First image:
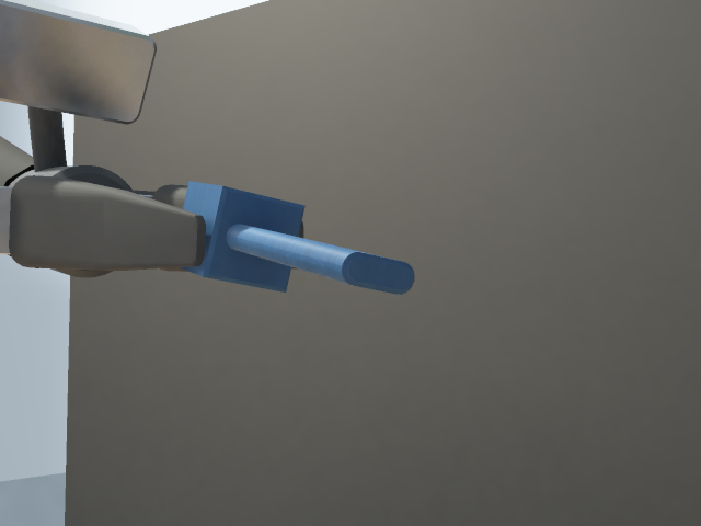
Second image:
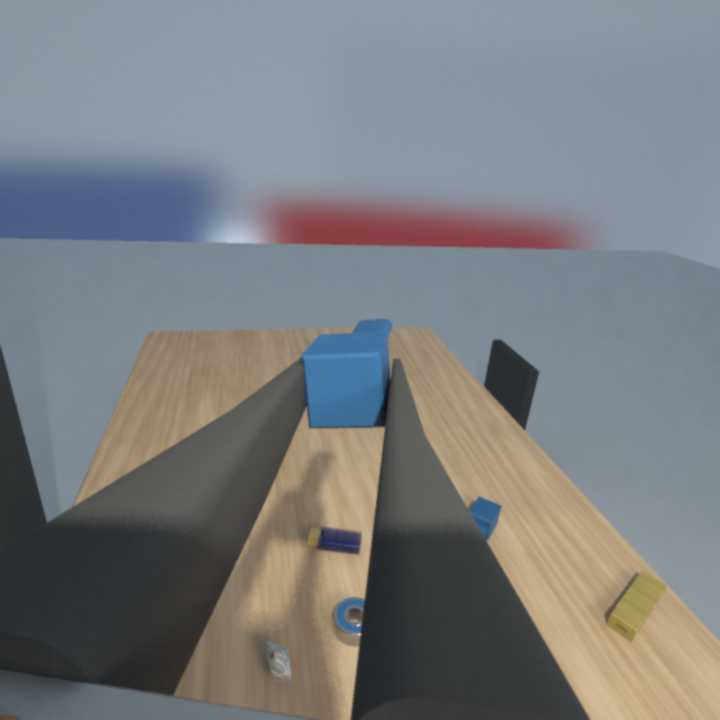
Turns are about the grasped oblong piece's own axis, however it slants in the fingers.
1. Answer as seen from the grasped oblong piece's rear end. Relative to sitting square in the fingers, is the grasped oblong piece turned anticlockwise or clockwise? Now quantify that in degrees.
Anticlockwise, 9.0°
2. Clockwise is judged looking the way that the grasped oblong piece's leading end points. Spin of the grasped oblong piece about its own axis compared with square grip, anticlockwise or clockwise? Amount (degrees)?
Anticlockwise, 9.0°
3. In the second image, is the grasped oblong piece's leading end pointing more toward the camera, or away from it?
Away
